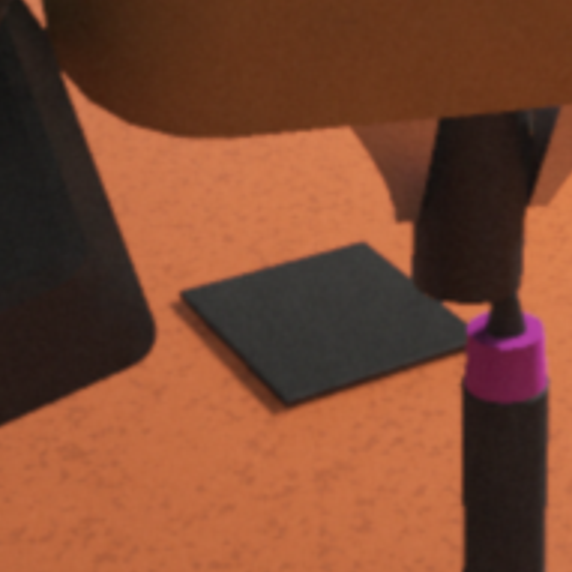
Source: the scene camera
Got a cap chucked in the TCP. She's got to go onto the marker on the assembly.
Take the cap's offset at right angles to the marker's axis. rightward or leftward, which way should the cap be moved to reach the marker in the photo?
rightward
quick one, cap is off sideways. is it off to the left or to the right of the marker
to the left
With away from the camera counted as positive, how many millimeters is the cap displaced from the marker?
3 mm
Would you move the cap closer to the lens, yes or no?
Yes
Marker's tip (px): [505, 293]
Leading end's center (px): [467, 279]
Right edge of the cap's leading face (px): [522, 281]
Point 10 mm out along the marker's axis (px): [506, 243]
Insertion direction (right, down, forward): [-0.02, 0.85, 0.53]
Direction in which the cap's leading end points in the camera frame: [-0.05, 0.86, 0.51]
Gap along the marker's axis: 1 mm
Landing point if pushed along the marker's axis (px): [467, 284]
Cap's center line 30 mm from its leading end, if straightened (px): [465, 123]
